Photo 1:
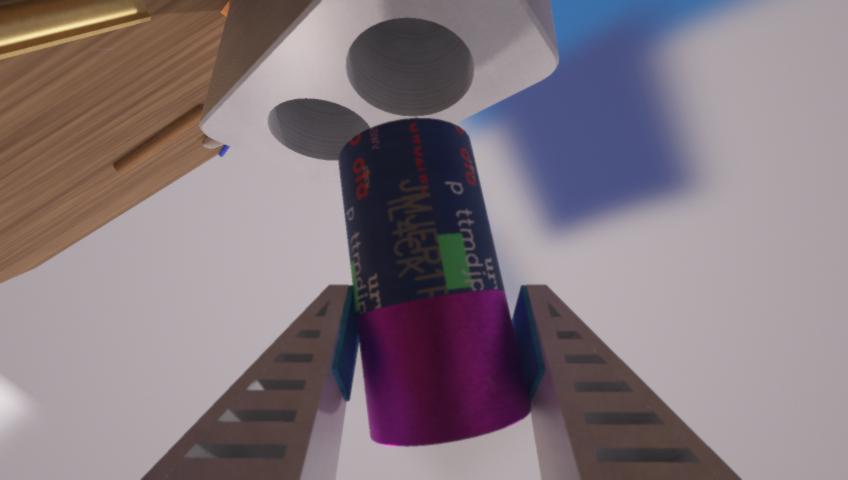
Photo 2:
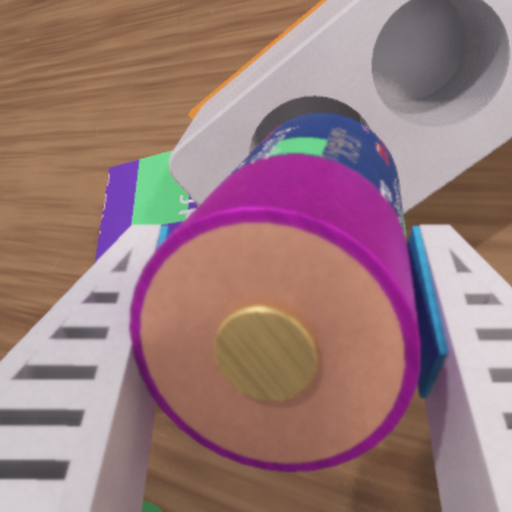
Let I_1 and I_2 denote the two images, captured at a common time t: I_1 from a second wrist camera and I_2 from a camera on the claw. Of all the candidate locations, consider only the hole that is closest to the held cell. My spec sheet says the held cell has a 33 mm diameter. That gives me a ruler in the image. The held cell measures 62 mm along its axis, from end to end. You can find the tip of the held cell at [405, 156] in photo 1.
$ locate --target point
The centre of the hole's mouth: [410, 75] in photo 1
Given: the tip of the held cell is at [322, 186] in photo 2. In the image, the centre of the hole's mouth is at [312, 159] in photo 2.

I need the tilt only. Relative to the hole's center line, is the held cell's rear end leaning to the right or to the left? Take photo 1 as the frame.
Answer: right
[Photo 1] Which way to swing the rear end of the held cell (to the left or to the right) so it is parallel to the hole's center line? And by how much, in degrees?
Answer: 10 deg left
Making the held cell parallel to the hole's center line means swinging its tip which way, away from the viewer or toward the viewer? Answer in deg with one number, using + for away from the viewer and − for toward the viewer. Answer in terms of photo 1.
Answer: 3
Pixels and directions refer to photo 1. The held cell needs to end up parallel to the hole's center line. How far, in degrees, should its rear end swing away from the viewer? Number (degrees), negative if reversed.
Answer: -3
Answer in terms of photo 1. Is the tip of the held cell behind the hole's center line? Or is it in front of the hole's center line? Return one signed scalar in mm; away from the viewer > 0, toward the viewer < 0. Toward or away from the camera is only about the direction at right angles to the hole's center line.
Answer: 1.8
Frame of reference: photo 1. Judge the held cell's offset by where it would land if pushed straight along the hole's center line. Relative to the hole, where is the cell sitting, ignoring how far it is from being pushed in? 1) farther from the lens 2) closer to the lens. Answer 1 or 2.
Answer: 1
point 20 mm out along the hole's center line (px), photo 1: [408, 138]
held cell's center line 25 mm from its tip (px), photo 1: [422, 252]
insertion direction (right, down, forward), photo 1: [0.00, -0.94, 0.34]
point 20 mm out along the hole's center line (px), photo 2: [317, 187]
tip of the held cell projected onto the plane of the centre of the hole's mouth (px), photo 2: [316, 153]
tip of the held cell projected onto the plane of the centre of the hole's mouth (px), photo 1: [407, 80]
